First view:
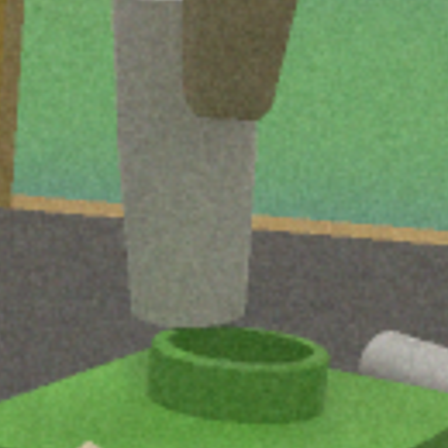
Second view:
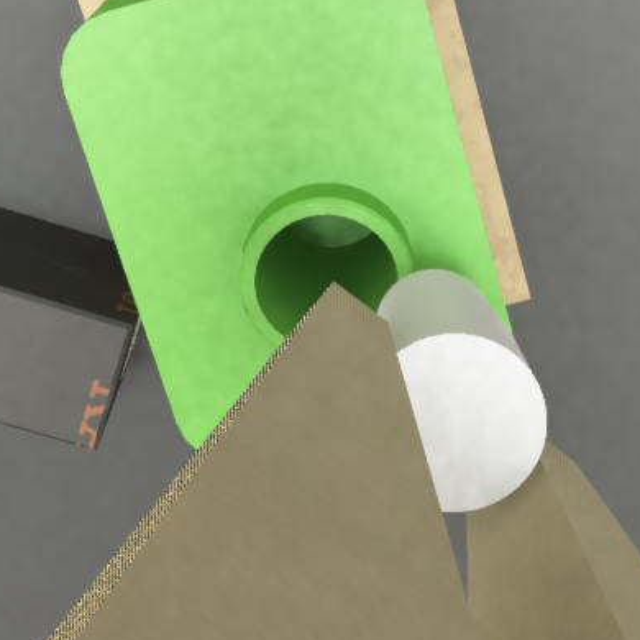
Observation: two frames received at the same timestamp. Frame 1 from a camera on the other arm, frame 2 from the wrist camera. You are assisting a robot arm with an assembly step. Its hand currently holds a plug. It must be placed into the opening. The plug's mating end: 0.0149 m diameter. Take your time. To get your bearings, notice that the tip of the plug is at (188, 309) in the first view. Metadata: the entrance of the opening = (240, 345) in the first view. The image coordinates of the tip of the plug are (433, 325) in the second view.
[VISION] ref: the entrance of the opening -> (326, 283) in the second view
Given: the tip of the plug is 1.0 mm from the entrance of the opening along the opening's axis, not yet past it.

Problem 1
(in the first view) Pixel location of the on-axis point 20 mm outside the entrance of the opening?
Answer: (258, 158)
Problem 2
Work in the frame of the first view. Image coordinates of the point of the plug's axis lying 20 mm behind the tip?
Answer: (187, 132)
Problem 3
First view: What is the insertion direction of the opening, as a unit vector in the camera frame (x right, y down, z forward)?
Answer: [-0.09, 0.96, 0.27]
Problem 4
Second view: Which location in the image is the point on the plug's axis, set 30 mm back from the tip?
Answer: (450, 405)
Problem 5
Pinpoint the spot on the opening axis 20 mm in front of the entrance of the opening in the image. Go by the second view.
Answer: (322, 354)
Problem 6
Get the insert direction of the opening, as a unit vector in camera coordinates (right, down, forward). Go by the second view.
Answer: [0.01, -0.31, 0.95]
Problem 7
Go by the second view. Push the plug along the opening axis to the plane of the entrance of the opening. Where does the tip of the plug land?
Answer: (433, 322)
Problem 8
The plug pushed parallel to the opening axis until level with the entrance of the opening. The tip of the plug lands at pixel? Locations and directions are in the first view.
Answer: (187, 318)
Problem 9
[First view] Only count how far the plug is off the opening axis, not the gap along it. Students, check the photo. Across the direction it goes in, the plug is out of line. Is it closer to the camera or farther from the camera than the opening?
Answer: Farther
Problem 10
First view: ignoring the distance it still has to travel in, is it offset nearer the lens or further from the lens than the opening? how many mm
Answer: further from the lens, 10.9 mm
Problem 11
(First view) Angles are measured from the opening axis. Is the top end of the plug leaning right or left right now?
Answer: Left
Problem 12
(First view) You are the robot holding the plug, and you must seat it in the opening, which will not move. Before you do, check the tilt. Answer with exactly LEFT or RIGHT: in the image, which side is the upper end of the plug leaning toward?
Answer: LEFT
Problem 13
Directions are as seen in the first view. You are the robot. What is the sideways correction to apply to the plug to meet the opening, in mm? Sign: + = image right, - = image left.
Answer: +6.0 mm
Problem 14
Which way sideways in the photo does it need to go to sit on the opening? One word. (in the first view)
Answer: right
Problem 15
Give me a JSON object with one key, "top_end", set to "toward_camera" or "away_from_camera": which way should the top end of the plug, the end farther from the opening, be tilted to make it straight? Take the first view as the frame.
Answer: {"top_end": "away_from_camera"}
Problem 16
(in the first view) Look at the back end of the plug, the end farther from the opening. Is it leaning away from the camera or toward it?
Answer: Toward it
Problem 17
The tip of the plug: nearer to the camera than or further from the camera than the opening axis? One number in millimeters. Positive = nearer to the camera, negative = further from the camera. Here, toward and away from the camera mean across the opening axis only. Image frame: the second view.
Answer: -5.0
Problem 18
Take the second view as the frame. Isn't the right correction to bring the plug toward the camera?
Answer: Yes
